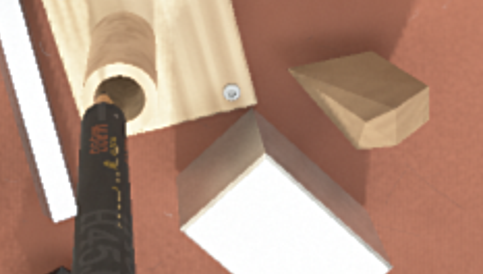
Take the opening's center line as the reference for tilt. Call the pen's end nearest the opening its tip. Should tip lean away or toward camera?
toward
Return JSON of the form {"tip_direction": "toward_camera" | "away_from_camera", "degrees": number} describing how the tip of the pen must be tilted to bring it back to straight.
{"tip_direction": "toward_camera", "degrees": 3}
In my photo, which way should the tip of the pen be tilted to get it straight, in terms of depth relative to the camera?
Toward the camera
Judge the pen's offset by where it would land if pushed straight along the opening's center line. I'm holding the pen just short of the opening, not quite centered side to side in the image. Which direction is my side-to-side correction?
Rightward.
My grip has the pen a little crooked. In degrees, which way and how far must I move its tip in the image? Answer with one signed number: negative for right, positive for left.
-2°
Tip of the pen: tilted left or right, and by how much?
Left by 2°
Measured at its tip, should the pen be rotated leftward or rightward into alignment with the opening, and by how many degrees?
Rightward, 2°
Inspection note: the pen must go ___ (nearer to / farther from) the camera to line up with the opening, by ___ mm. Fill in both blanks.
Farther from, 1.2 mm
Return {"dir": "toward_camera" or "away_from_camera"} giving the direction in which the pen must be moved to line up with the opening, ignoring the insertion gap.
{"dir": "away_from_camera"}
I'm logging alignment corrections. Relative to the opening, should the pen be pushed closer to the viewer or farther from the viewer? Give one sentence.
It should be pushed farther from the viewer.
